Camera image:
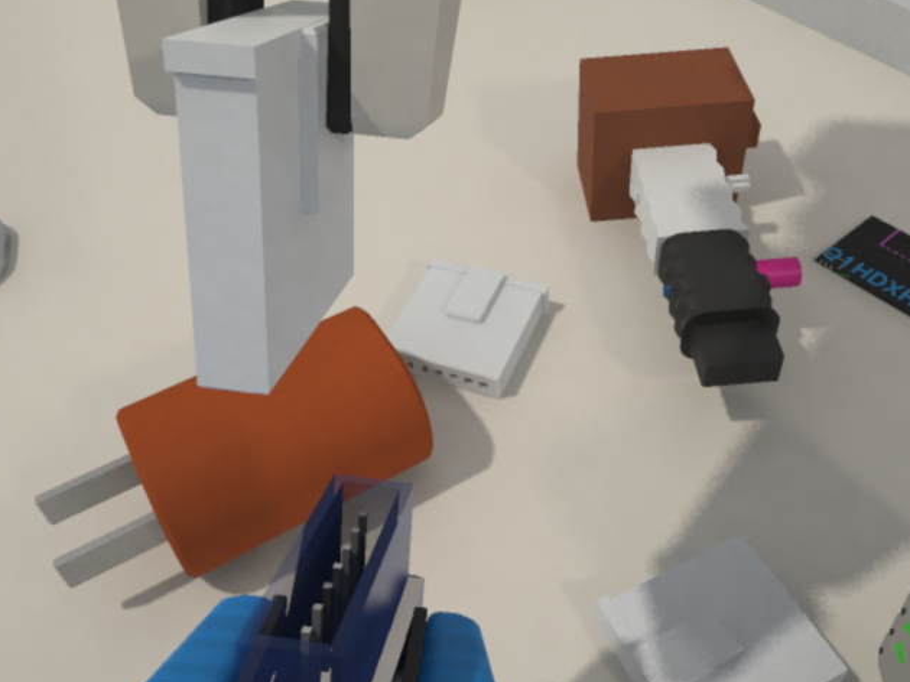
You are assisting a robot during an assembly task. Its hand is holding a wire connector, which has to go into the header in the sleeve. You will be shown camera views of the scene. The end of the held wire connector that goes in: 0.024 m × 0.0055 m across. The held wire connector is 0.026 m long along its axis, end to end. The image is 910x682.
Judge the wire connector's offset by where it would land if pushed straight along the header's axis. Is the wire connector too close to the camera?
No.
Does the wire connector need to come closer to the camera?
Yes.
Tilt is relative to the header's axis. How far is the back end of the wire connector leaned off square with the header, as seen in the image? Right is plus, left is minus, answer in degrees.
-2°
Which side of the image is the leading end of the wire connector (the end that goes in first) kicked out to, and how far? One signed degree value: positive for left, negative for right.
-2°
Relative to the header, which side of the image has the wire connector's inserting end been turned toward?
Right
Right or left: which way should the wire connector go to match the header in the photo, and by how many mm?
Right, 4.9 mm
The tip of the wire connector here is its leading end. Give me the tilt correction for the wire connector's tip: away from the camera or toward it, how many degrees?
Toward the camera, 6°
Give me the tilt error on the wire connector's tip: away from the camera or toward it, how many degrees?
Away from the camera, 6°
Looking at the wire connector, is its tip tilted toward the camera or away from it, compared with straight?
away
